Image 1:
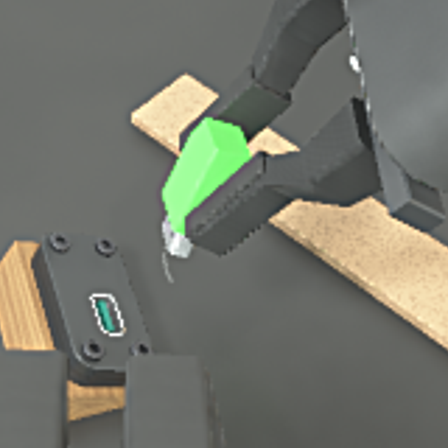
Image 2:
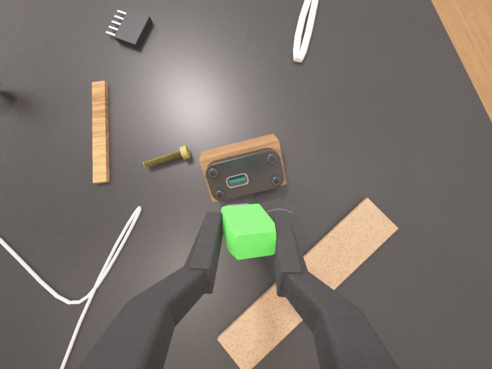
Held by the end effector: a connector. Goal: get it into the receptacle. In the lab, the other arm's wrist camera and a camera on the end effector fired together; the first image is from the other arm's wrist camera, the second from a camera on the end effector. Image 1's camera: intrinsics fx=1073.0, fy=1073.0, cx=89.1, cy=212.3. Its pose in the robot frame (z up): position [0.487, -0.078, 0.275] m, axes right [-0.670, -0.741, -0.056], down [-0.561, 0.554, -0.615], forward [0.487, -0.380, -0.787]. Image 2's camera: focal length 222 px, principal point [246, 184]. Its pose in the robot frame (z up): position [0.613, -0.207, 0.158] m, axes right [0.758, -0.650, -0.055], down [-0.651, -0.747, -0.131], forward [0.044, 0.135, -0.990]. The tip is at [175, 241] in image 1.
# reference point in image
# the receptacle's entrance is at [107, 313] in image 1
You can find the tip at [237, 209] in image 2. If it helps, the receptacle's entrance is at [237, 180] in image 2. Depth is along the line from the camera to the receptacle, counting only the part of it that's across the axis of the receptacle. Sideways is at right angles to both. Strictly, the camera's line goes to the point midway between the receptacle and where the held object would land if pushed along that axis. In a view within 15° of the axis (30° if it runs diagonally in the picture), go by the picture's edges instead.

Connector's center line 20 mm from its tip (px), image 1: [206, 181]
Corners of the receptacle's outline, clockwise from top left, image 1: [91, 294], [111, 295], [124, 333], [103, 332]
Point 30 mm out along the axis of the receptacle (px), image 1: [155, 247]
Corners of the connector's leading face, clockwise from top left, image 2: [224, 204], [249, 202], [249, 214], [224, 216]
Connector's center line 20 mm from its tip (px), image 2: [247, 228]
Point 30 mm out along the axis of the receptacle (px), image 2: [238, 199]
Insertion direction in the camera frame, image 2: [-0.06, -0.35, 0.94]
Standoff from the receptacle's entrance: 35.0 mm
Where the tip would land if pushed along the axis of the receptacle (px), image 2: [235, 185]
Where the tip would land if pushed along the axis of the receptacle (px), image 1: [118, 319]
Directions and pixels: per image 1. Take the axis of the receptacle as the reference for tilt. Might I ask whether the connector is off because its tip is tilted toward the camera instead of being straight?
Yes
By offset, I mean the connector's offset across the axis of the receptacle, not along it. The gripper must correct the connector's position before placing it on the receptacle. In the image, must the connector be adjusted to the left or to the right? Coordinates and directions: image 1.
To the left
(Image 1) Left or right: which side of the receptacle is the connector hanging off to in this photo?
right
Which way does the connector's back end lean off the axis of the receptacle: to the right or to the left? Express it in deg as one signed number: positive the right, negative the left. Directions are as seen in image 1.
-8
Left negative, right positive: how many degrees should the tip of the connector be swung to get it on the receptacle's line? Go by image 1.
-8°
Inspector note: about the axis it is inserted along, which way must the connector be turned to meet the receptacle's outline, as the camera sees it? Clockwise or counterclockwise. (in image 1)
counterclockwise
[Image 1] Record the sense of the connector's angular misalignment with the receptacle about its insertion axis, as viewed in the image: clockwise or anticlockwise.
clockwise
